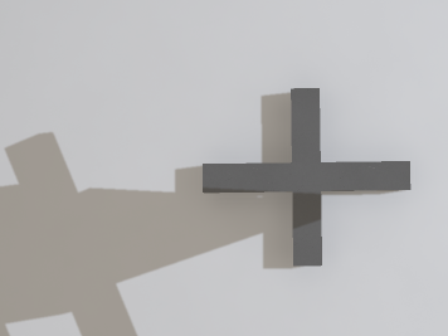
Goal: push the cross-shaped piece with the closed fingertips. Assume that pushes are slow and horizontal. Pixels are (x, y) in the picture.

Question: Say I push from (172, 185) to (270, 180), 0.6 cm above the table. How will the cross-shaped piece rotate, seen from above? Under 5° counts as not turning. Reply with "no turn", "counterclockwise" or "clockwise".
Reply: no turn
